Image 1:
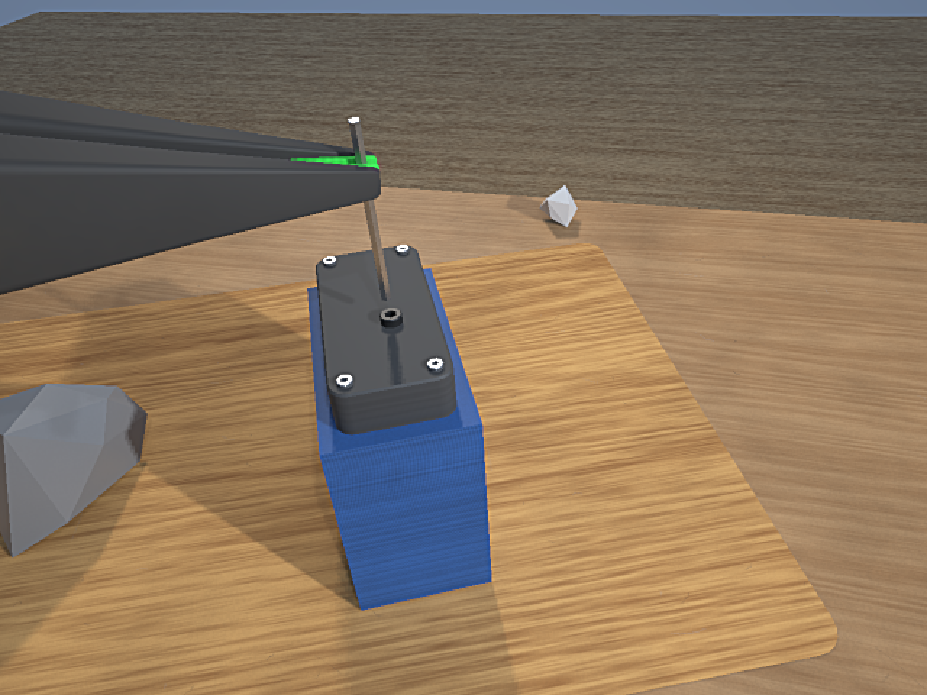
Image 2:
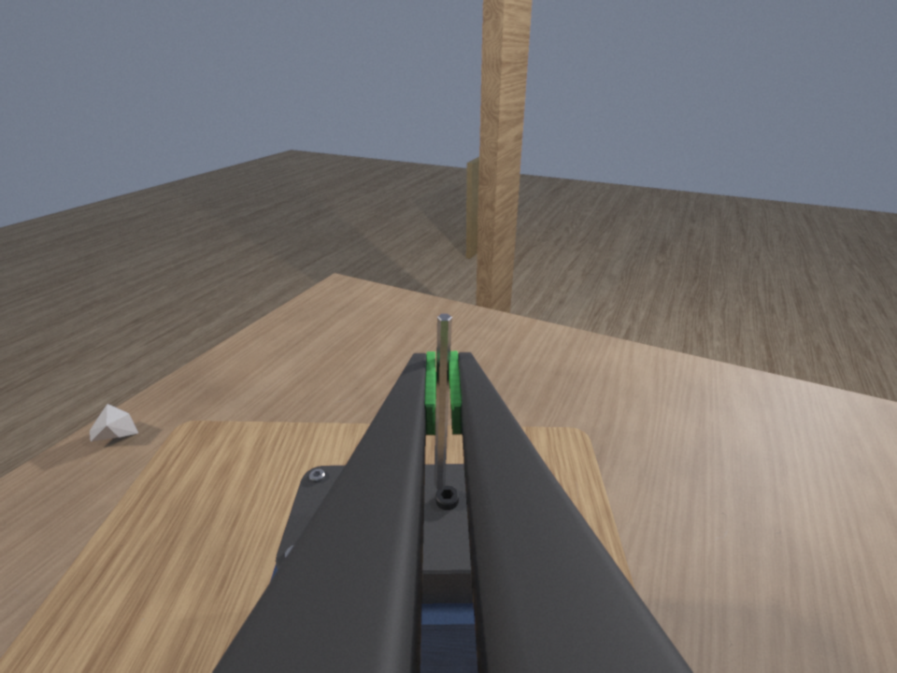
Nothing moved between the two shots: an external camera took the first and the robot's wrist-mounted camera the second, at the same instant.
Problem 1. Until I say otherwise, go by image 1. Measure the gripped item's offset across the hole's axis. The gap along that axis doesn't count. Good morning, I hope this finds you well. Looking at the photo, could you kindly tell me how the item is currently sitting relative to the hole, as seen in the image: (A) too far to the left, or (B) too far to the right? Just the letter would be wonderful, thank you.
A
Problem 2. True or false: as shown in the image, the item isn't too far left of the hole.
False
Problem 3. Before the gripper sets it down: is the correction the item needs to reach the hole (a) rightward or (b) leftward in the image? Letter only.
a
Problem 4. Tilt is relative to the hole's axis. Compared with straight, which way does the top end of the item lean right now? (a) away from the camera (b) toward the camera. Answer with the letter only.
b
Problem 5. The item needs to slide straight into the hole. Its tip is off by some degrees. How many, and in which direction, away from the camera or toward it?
3 degrees, away from the camera.
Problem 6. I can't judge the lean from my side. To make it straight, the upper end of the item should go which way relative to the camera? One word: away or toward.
away
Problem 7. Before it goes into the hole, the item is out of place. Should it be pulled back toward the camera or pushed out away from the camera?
Pulled back
